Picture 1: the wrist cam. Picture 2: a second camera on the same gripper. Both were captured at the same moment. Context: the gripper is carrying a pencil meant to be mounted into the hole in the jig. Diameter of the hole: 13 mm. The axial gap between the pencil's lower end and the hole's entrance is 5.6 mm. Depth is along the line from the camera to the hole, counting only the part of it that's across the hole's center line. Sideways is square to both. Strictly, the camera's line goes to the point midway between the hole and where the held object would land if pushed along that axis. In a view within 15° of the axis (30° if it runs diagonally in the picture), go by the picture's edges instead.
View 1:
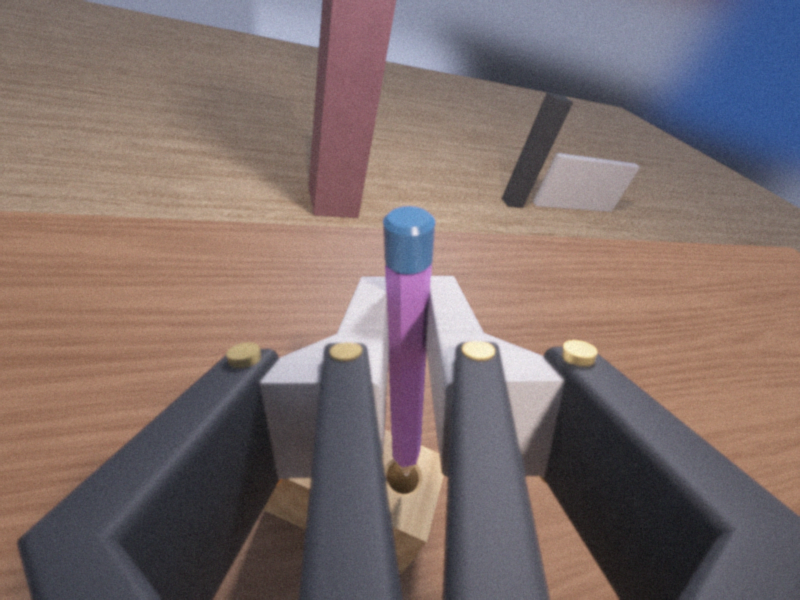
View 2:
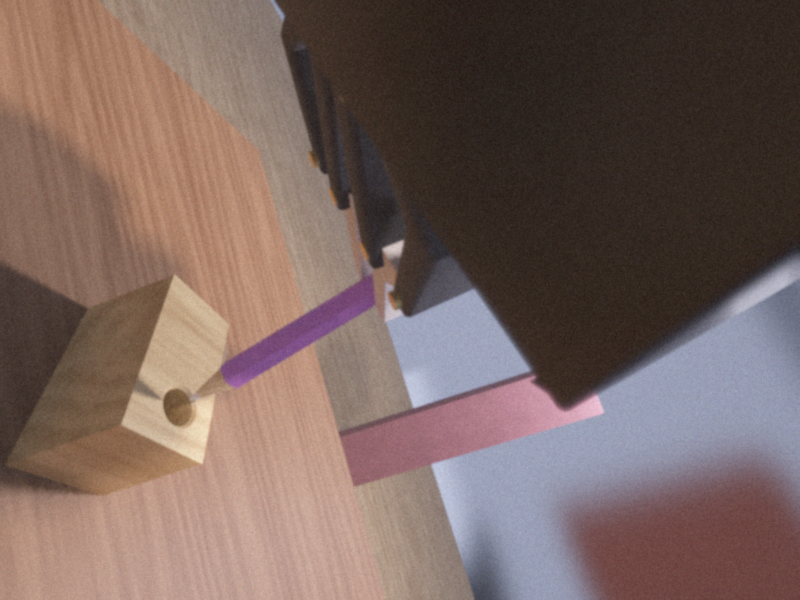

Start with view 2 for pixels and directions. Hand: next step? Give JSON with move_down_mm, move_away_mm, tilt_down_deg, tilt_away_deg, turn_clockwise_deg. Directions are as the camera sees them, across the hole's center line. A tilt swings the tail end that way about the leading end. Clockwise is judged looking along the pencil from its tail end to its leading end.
{"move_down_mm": 0.9, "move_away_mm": 1.9, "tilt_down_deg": 12, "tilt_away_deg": -5, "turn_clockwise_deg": 0}

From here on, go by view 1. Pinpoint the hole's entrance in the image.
(403, 475)

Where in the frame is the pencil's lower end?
(406, 474)

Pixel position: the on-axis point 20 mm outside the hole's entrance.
(416, 450)

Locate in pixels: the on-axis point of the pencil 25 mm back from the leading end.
(406, 439)

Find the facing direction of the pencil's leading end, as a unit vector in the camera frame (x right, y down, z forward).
[0.00, 0.74, 0.67]

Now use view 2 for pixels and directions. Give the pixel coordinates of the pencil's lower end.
(190, 399)

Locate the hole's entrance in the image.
(180, 405)

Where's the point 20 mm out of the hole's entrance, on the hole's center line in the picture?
(233, 387)

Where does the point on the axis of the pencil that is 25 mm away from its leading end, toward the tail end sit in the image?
(254, 360)

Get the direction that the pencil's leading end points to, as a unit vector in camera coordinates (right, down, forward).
[-0.86, 0.51, 0.02]

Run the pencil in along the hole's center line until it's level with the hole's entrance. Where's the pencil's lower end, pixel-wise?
(175, 404)

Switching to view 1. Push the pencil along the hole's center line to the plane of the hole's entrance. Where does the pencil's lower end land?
(402, 481)
